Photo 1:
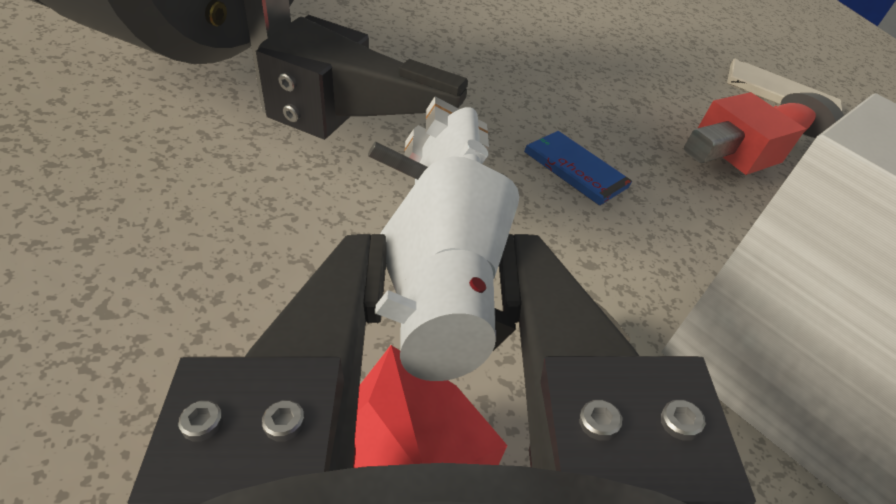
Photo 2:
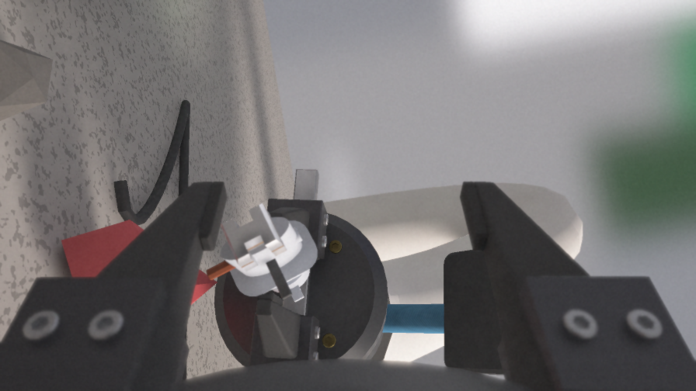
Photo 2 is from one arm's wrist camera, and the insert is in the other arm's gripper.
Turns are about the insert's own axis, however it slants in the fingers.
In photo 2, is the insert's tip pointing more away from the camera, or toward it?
Toward
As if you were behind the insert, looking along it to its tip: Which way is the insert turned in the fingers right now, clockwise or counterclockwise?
Clockwise
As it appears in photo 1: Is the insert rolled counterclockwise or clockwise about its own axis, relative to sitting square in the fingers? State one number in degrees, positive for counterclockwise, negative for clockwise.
-30.9
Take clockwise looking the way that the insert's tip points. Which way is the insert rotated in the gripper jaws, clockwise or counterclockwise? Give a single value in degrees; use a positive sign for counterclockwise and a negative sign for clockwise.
-30.9
